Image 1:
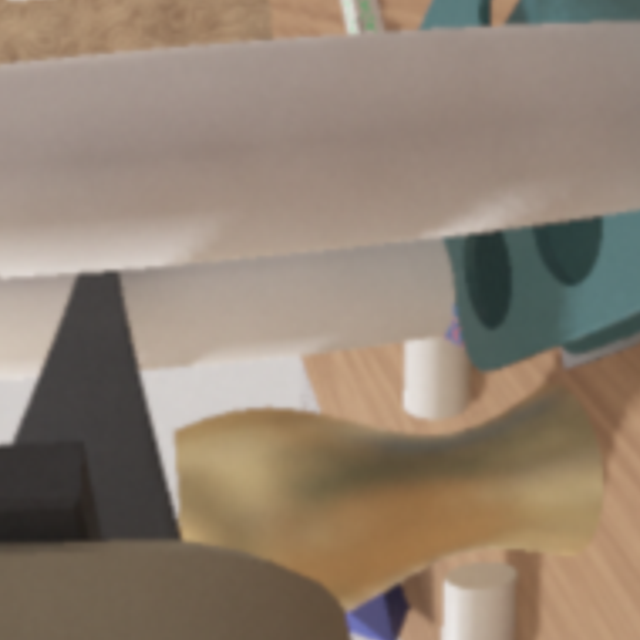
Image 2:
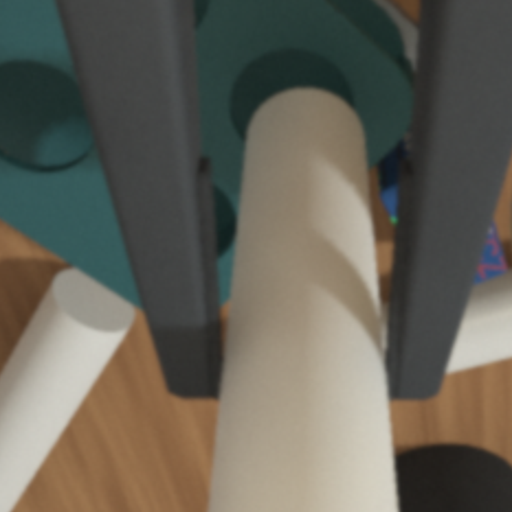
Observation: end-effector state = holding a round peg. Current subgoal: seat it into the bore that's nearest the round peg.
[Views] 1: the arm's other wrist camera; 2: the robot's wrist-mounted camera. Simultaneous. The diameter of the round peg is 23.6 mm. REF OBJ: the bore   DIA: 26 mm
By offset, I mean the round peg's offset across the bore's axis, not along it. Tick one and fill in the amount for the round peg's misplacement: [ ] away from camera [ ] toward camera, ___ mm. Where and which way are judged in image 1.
Away from camera, 3.2 mm

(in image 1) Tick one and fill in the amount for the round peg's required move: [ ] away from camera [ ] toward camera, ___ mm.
Toward camera, 3.2 mm

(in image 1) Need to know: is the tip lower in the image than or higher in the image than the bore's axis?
lower

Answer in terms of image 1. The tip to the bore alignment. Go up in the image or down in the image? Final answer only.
up

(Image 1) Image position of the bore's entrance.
(486, 270)

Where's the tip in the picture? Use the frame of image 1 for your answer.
(434, 283)

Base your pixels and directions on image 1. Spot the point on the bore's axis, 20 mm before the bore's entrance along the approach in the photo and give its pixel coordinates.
(401, 282)

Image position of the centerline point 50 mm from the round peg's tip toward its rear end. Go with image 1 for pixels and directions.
(207, 309)

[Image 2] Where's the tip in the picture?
(305, 142)

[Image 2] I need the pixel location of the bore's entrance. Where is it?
(291, 108)

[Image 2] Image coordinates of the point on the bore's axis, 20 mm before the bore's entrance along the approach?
(290, 155)

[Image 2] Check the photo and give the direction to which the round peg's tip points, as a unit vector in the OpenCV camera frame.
[-0.01, -0.64, 0.77]

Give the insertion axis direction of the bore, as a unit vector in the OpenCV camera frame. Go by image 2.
[-0.01, -0.64, 0.77]

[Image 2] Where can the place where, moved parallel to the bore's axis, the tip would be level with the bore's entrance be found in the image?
(305, 116)

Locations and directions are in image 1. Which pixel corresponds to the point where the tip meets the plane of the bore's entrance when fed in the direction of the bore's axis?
(481, 277)

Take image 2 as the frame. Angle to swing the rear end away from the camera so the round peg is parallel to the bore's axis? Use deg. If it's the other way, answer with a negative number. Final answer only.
0

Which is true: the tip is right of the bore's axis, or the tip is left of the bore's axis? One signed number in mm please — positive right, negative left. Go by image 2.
2.9

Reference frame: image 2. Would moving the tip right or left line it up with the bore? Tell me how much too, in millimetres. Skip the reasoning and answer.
left, 2.9 mm
